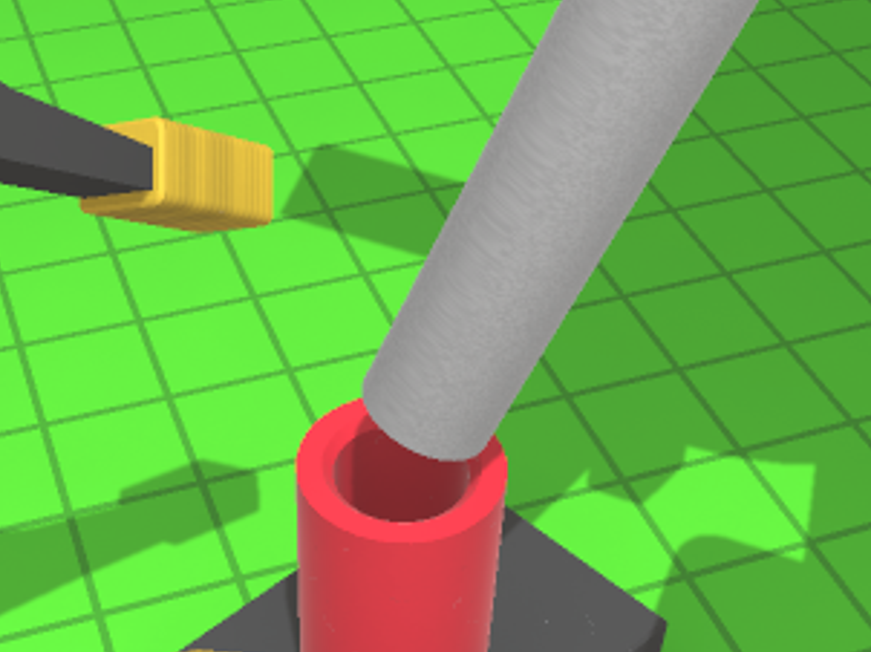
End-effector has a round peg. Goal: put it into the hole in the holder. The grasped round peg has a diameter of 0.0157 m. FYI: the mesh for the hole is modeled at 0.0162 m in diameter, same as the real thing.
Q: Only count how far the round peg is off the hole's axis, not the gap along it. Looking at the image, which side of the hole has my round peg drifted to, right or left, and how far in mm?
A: Right, 2.5 mm

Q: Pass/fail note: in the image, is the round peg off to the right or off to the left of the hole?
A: Off to the right

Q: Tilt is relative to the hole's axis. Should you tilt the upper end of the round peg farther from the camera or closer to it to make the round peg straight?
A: closer

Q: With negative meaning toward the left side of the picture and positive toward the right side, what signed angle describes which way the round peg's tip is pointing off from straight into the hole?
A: -21.1°

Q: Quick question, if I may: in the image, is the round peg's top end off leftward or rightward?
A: It is off 21.1° rightward.

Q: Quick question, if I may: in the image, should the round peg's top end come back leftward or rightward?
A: It should come back 21.1° leftward.
